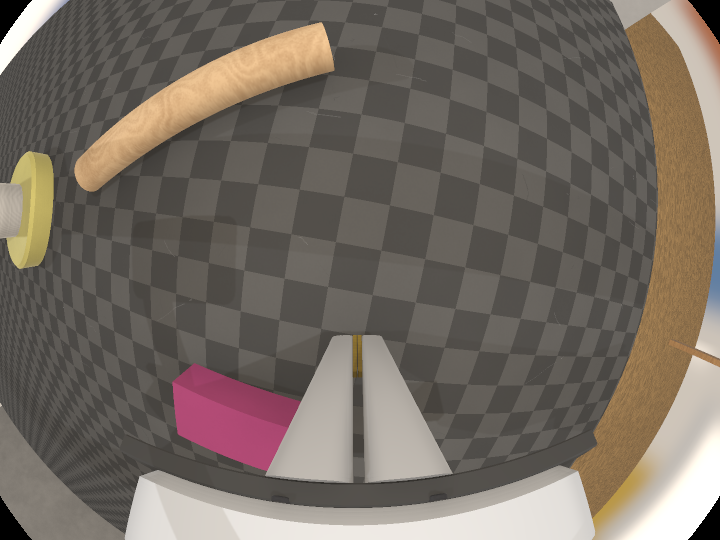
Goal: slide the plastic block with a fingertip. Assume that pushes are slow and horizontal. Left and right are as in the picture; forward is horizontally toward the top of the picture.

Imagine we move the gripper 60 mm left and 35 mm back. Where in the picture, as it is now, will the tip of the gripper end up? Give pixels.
(224, 401)

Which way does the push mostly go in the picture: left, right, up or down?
left

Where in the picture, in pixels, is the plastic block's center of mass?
(242, 424)

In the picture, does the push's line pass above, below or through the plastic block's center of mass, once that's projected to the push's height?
Above it

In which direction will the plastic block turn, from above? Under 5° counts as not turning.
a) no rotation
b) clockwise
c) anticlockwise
c
